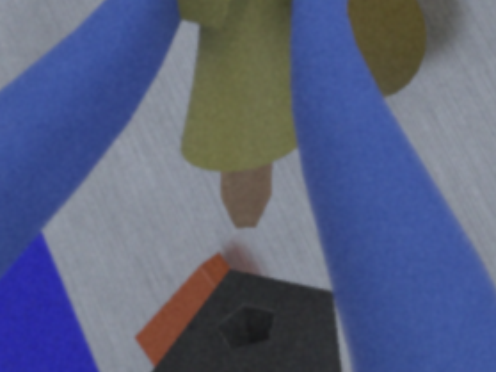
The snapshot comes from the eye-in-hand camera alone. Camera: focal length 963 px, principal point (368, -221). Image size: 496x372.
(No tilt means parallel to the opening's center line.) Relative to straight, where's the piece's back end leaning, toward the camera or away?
It's leaning away from the camera.

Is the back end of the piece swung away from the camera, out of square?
Yes

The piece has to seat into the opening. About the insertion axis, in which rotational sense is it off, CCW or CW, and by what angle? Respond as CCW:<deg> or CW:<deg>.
CW:5

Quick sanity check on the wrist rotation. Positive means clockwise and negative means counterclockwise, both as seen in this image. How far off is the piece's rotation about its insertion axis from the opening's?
5°

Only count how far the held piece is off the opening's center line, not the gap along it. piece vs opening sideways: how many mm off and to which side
1.4 mm, right

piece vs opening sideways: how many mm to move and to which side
1.4 mm, left

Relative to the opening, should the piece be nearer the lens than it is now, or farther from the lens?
Nearer

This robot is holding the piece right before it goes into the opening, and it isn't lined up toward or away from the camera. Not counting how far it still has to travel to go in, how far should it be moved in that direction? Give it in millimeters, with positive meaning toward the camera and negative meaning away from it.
+2.0 mm

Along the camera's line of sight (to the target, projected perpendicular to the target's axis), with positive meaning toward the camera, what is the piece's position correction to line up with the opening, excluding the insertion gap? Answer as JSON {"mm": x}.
{"mm": 2.0}

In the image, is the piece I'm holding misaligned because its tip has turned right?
No

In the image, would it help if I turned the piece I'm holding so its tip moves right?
Yes
